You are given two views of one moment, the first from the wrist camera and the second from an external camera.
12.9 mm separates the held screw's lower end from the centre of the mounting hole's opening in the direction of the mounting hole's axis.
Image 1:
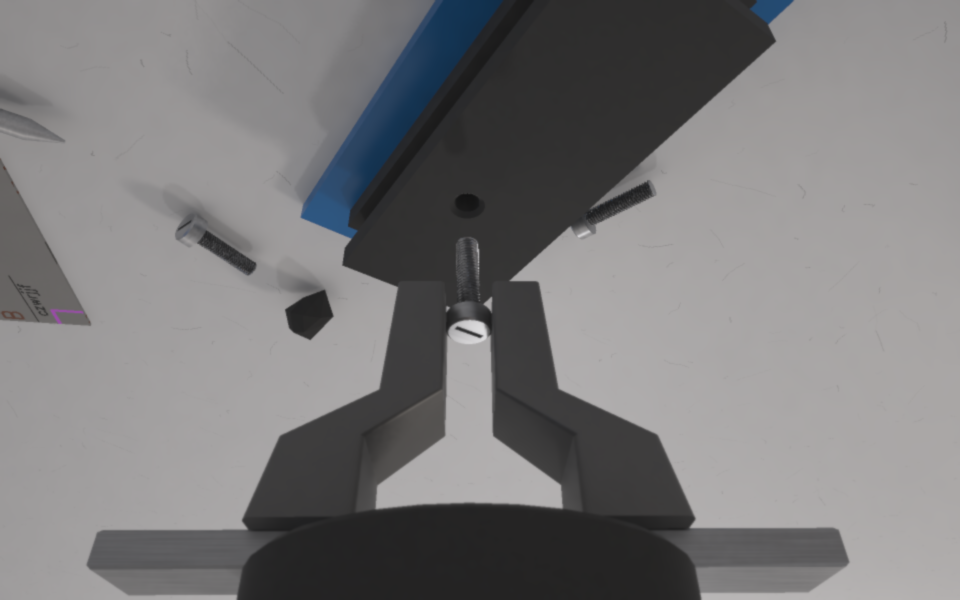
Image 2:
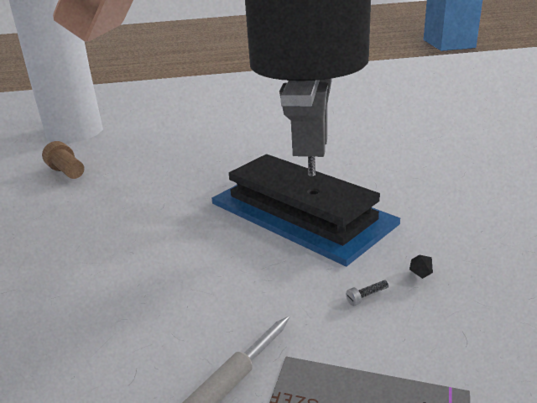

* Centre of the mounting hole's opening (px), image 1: [467, 206]
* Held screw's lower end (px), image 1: [467, 243]
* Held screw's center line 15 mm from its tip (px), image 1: [468, 295]
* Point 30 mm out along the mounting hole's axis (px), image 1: [467, 306]
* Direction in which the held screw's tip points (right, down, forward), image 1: [-0.02, -0.79, 0.61]
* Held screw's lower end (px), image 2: [311, 174]
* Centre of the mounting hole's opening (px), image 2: [313, 191]
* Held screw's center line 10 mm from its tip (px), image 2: [311, 160]
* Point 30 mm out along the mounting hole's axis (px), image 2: [312, 151]
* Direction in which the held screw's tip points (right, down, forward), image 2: [0.06, 0.87, 0.48]
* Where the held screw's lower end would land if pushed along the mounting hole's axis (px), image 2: [312, 191]
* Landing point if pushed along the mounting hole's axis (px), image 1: [467, 203]
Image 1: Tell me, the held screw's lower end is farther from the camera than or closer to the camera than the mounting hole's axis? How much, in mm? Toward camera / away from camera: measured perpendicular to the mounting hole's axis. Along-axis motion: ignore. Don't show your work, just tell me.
1 mm closer
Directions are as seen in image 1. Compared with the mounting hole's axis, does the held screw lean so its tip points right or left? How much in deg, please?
1° left
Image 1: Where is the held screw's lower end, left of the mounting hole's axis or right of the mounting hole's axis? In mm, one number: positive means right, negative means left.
0
